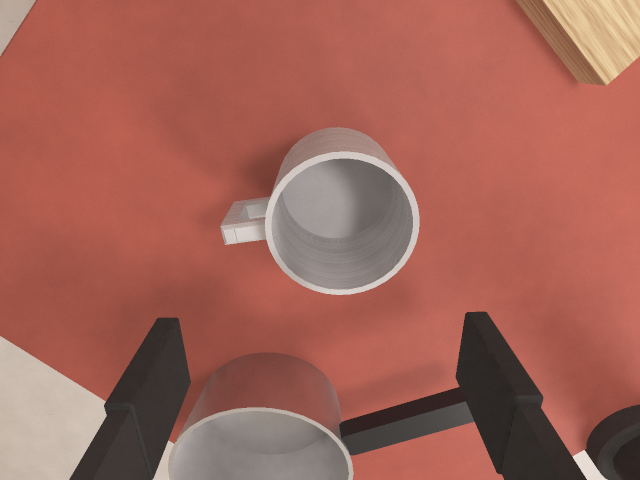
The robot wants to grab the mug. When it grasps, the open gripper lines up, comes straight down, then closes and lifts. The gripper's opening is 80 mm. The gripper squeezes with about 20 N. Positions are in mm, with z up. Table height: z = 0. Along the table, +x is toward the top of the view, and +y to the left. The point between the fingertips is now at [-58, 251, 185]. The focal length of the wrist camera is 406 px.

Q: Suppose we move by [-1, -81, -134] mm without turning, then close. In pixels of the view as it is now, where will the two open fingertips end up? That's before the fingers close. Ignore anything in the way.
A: [389, 203] and [524, 200]

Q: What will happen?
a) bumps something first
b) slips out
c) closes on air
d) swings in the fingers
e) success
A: e
